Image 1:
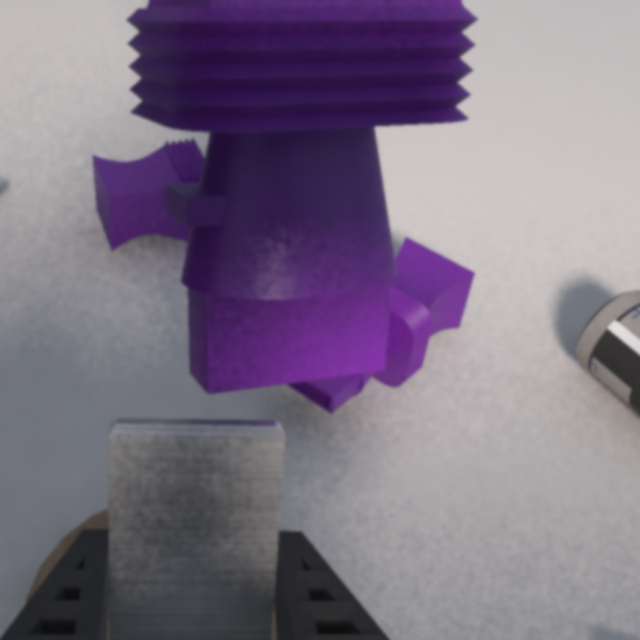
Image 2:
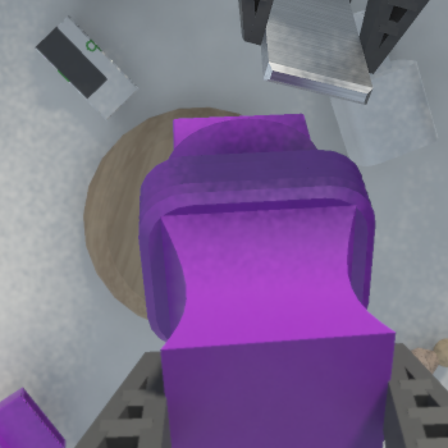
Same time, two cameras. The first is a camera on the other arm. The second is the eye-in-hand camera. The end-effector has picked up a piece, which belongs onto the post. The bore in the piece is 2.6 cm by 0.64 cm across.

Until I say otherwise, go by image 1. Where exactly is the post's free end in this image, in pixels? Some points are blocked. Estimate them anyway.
[197, 421]
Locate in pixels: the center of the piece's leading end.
[287, 372]
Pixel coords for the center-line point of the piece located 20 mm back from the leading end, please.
[290, 242]
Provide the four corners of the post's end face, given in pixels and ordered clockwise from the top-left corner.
[117, 417], [274, 420], [276, 426], [117, 423]
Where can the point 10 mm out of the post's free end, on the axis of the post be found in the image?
[199, 352]
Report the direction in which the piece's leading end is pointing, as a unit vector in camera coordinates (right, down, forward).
[0.00, 0.92, 0.39]
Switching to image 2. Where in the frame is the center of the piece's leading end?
[239, 134]
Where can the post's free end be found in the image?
[319, 86]
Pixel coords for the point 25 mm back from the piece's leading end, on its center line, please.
[248, 196]
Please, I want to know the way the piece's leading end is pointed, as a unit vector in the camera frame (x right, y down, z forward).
[-0.13, -0.60, 0.79]
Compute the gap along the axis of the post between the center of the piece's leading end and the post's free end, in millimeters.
2.6
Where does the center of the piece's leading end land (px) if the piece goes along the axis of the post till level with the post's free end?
[239, 128]
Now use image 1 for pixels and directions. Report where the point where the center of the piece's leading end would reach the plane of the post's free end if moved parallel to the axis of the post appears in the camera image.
[286, 388]
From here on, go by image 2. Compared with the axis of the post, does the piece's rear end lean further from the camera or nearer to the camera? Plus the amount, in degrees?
1 degree nearer
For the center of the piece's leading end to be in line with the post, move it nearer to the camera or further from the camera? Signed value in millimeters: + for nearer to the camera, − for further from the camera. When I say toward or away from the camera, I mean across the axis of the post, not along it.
8.6
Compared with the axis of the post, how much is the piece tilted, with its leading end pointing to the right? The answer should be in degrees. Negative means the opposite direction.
-3
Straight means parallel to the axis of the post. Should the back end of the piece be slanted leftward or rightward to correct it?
It should be slanted leftward.
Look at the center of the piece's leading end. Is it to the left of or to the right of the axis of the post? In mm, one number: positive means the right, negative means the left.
-18.5
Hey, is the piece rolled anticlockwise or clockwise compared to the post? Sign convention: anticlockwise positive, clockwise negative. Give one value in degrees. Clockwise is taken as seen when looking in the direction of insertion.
16
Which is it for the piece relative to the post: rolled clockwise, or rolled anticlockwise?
Anticlockwise
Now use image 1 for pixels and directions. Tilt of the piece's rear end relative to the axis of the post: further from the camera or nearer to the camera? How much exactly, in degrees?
3 degrees nearer
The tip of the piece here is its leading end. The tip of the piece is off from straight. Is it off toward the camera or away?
away
